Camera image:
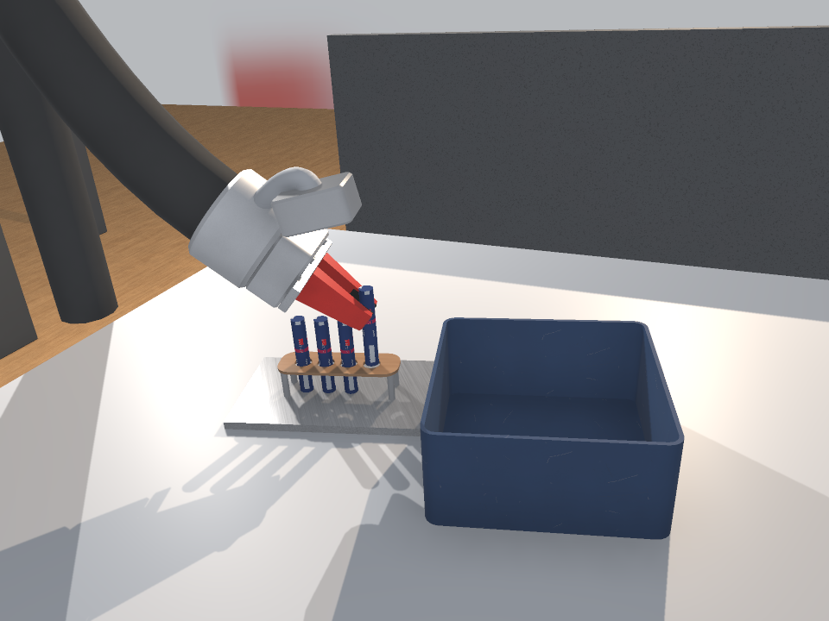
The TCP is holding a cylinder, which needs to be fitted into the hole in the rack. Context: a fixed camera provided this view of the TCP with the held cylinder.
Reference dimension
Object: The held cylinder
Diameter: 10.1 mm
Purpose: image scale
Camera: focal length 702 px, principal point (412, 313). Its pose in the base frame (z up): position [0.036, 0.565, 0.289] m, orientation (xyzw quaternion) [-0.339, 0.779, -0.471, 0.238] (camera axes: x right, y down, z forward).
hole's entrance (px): (371, 363)
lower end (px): (372, 362)
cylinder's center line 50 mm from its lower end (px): (366, 300)
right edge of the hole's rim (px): (380, 362)
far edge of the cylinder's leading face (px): (371, 359)
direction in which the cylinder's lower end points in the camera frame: [0.05, 0.90, 0.44]
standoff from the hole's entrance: 1 mm
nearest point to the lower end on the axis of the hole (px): (371, 362)
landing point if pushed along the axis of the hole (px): (372, 364)

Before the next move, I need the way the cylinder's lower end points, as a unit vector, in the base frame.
[0.00, 0.00, -1.00]

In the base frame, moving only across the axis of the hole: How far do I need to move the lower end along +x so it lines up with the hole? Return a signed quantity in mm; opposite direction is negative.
1

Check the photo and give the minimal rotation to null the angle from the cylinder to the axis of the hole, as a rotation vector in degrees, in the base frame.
[0, 0, 0]
